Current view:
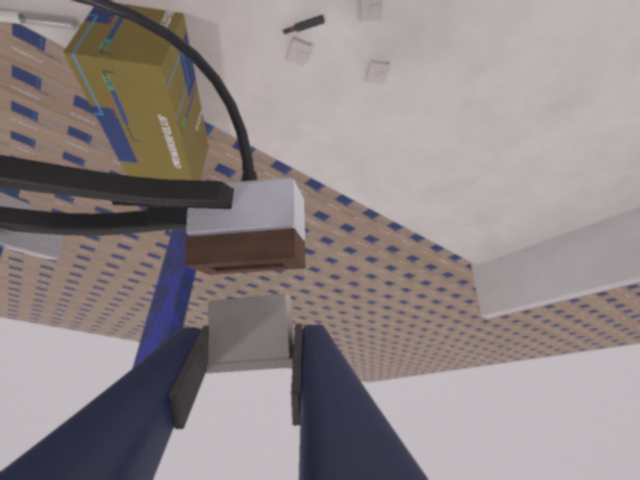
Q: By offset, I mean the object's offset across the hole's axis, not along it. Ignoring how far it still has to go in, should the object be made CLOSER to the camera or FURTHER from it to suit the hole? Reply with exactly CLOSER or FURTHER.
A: FURTHER

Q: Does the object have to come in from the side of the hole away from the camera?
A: No

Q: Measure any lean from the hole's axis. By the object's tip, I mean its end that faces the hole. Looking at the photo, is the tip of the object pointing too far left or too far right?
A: It's pointing too far left.

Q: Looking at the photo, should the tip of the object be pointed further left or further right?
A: It should be pointed further right.

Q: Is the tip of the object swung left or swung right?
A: It's swung left.
